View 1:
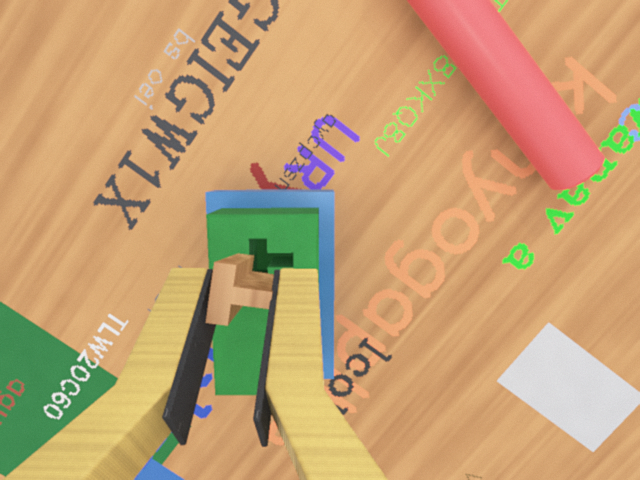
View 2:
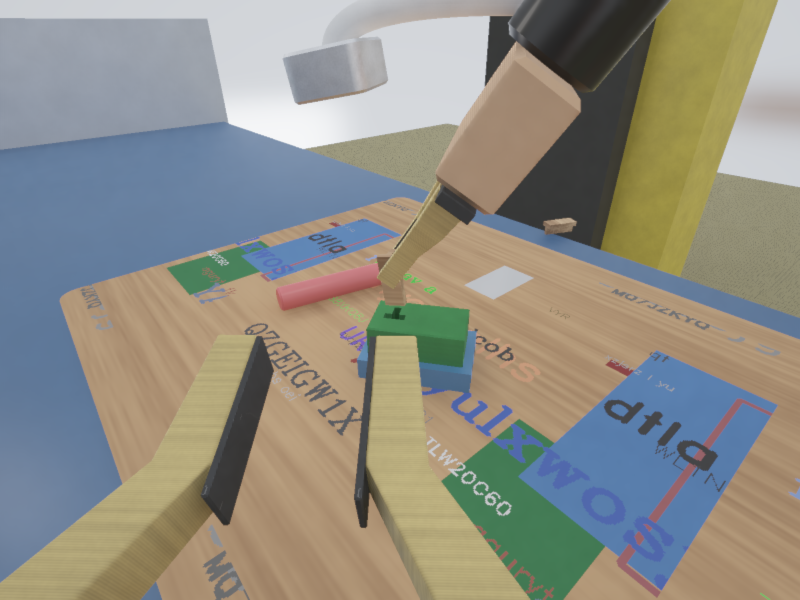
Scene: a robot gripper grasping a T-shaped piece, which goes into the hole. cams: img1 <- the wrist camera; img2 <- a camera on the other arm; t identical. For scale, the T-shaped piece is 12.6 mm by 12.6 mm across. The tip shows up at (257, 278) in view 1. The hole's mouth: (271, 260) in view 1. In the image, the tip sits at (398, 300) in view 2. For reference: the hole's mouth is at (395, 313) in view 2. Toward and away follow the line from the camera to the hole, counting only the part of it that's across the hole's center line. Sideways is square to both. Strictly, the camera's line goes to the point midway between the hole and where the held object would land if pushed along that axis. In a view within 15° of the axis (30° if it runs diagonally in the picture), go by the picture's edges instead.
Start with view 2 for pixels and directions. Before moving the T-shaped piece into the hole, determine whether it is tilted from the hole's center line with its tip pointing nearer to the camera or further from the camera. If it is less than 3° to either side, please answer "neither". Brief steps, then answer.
Tip at (398, 300)
30 mm back along its center line: (390, 256)
If it were straight, that would be at (397, 257)
The difference has a component of 1.8 px further from the camera
At about 0.74 px/mm, that's 1.8 / 0.74 = 2.4 mm
Its tail end leans asin(2.4 / 30) = 5° that way, so its tip points nearer to the camera
=> Nearer

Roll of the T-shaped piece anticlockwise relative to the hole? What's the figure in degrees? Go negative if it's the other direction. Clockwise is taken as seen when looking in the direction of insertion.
-9

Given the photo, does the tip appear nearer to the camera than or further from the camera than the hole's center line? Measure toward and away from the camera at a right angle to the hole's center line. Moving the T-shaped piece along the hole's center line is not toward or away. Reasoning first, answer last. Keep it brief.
View 2: tip at (398, 300), hole at (395, 313)
View 1: tip at (257, 278), hole at (271, 260)
Let g be the gap along the axis, d the offset away from view 2's camera, and s the offset to the right in view 2
s ≈ 1.9 mm
In view 2 it looks 7.8 mm out along the axis: 0.84 g + 0.55 d = 7.8
In view 1 it looks 6.4 mm out along the axis: 0.25 g - 0.64 d + 0.72 s = 6.4
Solving: g = 11.5 mm, d = -3.4 mm
=> Nearer

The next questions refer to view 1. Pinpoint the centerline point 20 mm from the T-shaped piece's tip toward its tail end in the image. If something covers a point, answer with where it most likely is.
(248, 288)

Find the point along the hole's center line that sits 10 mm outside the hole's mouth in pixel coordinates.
(267, 268)

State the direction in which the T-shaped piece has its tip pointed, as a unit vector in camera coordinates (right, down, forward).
[-0.05, -0.01, 1.00]

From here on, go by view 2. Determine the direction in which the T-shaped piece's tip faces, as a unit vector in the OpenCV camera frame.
[0.16, 0.88, 0.44]

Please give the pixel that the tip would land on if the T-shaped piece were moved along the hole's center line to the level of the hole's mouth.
(399, 315)

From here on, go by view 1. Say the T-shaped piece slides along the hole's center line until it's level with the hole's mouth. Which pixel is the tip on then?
(262, 268)

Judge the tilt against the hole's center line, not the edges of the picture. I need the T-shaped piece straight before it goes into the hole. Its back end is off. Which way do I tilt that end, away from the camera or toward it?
Away from the camera.

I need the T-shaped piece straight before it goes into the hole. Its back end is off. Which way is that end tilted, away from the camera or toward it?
Toward the camera.

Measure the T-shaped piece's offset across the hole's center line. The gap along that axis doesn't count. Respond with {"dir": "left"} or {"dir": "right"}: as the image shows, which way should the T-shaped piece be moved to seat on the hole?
{"dir": "right"}

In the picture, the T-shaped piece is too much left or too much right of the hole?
Too much left
